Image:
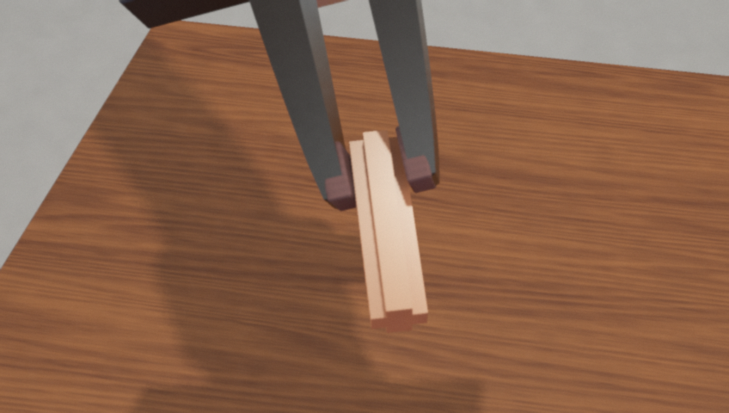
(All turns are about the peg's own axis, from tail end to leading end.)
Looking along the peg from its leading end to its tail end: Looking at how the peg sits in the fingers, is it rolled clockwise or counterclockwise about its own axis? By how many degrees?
Clockwise, 10.2°
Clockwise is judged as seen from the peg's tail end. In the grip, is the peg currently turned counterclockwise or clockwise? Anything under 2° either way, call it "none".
Counterclockwise
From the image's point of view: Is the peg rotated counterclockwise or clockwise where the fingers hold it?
Clockwise
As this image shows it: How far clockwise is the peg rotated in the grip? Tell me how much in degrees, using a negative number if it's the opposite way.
10.2
